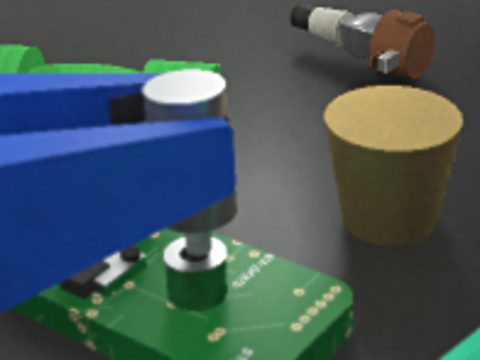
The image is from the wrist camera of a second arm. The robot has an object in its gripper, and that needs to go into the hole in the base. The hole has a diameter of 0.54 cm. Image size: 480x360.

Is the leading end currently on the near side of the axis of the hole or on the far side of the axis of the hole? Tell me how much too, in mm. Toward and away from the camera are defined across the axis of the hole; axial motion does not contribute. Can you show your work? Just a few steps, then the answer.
Leading end at (199, 249), hole at (194, 253)
Gap along the axis ≈ 0.2 mm
Pushed straight in, it lands at (199, 250)
Its miss has a component of 2.5 px to the far side
Scale that way ≈ 3.3 px/mm
Offset = 2.5 / 3.3 = 0.8 mm
=> Far side, 0.8 mm
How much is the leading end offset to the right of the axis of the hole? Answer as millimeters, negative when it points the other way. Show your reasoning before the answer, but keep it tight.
Leading end at (199, 249), hole at (194, 253)
Gap along the axis ≈ 0.2 mm
Pushed straight in, it lands at (199, 250)
Its miss has a component of 5.3 px right
Scale that way ≈ 5.8 px/mm
Offset = 5.3 / 5.8 = 0.9 mm
=> 0.9
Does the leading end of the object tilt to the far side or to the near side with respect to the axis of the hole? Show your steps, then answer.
If it were straight, the object would be seen about 55° from end-on
It's seen about 58° from end-on
Its tail end leans 58 - 55 = 3° to the far side, so its leading end points to the near side
=> Near side
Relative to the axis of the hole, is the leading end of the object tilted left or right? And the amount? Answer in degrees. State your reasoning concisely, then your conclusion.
Leading end at (199, 249)
30 mm back along its center line: (184, 90)
If it were straight, that would be at (187, 93)
The difference has a component of 3.1 px left
At about 6.31 px/mm, that's 3.1 / 6.31 = 0.5 mm
Its tail end leans asin(0.5 / 30) = 1° that way, so its leading end points right
=> Right, 1°
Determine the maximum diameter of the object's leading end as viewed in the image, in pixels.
27 px
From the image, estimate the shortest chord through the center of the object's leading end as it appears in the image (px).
14 px
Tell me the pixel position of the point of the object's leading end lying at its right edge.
(213, 247)
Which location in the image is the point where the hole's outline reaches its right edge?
(210, 252)
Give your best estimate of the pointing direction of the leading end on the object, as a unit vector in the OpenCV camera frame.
[0.11, 0.83, 0.54]
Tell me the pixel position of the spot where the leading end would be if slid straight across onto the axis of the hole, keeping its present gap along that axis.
(194, 252)
